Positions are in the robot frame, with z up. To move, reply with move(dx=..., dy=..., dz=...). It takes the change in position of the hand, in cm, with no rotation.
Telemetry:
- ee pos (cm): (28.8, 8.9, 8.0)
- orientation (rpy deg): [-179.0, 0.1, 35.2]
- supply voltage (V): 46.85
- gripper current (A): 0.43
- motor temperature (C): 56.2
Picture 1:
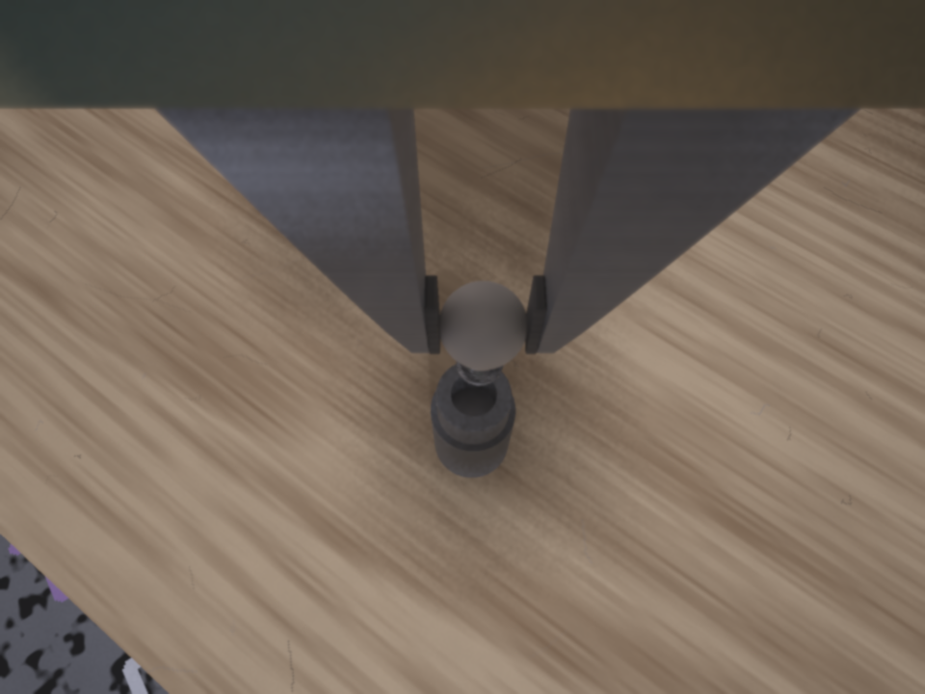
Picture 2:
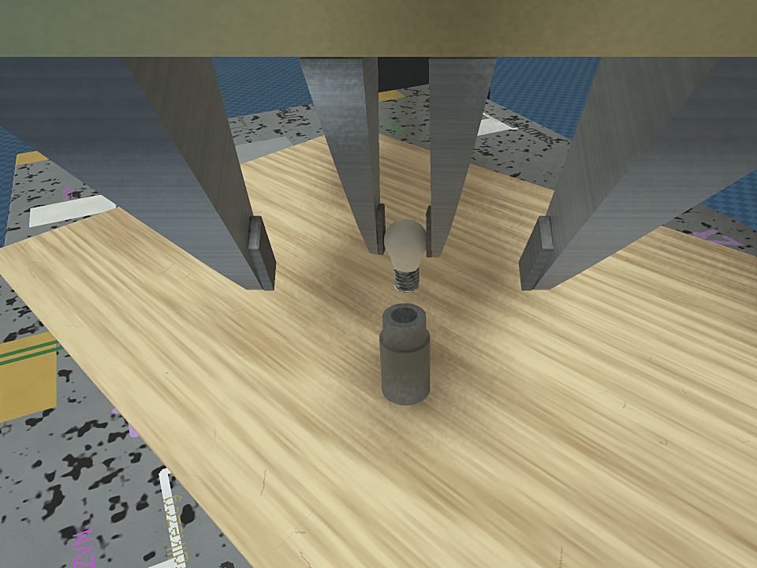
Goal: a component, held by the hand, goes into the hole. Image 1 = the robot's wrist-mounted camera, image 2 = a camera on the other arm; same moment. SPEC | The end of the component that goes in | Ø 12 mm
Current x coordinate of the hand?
28.8
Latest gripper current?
0.43 A
